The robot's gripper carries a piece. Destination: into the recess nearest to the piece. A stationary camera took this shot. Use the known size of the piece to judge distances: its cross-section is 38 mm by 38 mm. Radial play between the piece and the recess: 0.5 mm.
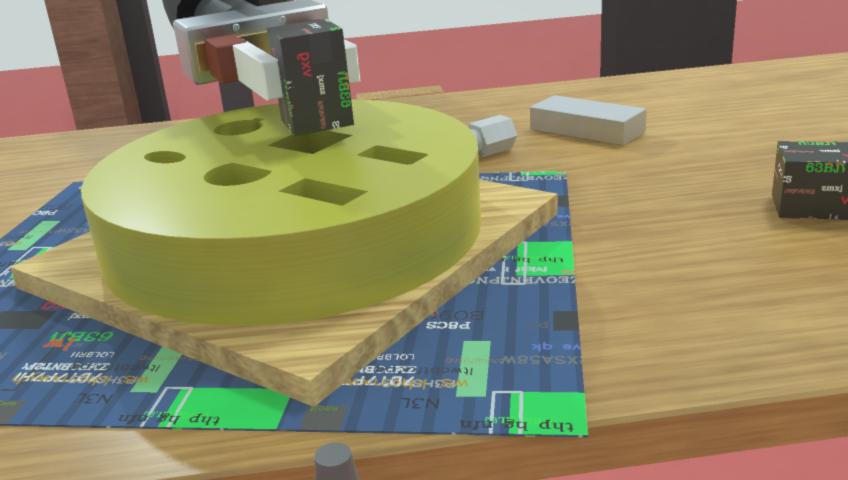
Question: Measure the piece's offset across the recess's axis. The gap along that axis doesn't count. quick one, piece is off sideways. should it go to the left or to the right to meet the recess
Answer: to the left

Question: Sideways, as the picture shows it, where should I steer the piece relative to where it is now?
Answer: Further left
